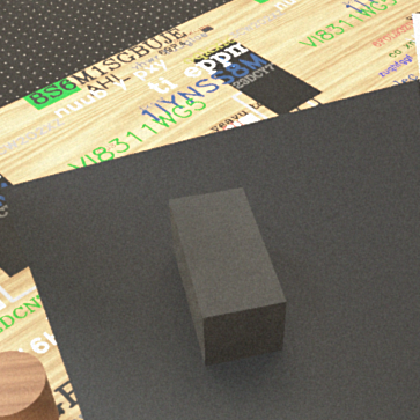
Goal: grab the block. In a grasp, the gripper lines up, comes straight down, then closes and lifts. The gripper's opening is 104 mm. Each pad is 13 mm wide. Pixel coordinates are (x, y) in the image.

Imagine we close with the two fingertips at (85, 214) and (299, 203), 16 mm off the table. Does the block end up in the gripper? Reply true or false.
false
